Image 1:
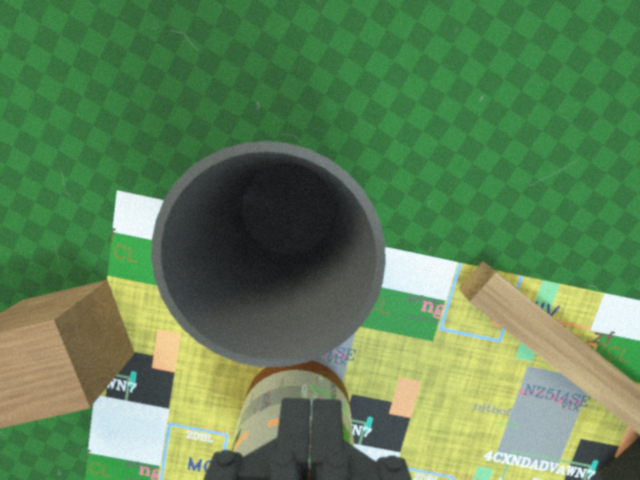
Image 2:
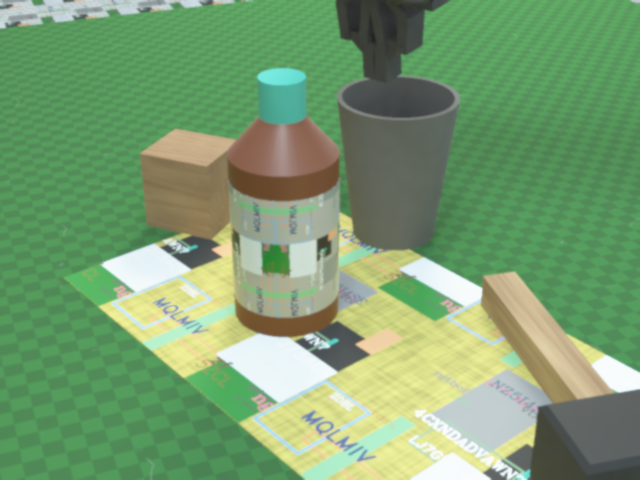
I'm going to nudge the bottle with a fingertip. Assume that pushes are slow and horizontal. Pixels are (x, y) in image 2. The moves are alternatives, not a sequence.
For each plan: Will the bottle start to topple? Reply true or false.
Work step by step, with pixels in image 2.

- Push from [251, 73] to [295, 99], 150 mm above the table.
Center of mass: [284, 220]
The push is 150 mm up, and the edge of the base is 34 mm past the center of mass.
Tipping takes table friction over about 0.2, and most tables have more.
Answer: true

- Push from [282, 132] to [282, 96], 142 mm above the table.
Center of mass: [284, 220]
The push is 142 mm up, and the edge of the base is 34 mm past the center of mass.
Tipping takes table friction over about 0.2, and most tables have more.
Answer: true
